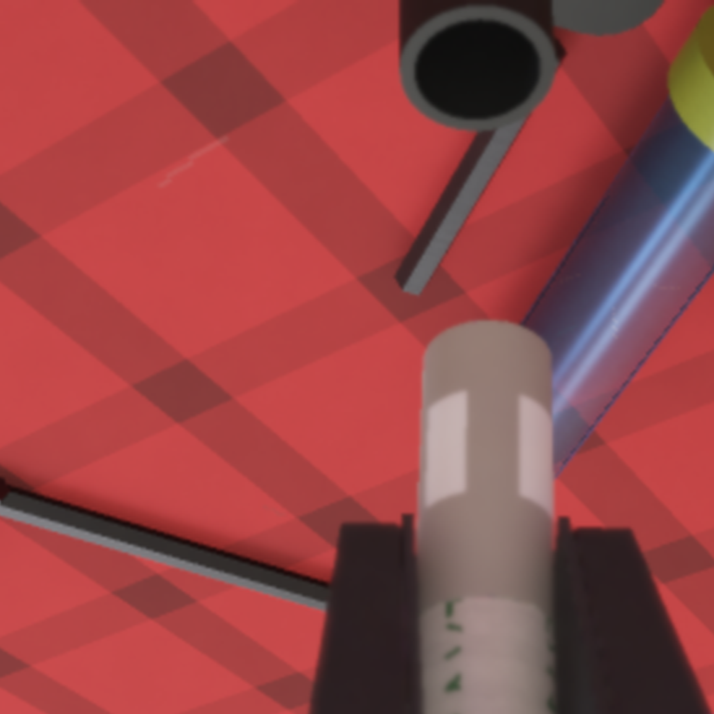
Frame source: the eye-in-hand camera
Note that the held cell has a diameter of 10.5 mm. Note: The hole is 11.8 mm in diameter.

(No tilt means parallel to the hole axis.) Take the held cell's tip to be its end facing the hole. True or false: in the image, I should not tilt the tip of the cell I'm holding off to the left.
False
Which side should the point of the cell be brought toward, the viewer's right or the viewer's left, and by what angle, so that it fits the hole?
The viewer's left, 2°
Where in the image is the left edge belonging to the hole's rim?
(414, 74)
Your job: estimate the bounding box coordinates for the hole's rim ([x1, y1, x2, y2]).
[414, 18, 541, 120]
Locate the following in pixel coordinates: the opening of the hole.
(477, 71)
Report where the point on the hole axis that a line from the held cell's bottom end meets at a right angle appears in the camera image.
(487, 360)
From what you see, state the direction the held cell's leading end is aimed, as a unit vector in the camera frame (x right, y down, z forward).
[0.04, -0.86, 0.51]
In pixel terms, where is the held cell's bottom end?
(487, 359)
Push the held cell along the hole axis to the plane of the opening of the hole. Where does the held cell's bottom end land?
(477, 69)
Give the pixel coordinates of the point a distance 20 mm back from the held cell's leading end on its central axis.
(485, 565)
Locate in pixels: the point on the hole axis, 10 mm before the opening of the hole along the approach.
(480, 147)
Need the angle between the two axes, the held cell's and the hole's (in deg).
2
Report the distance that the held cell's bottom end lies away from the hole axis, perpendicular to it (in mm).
0.2
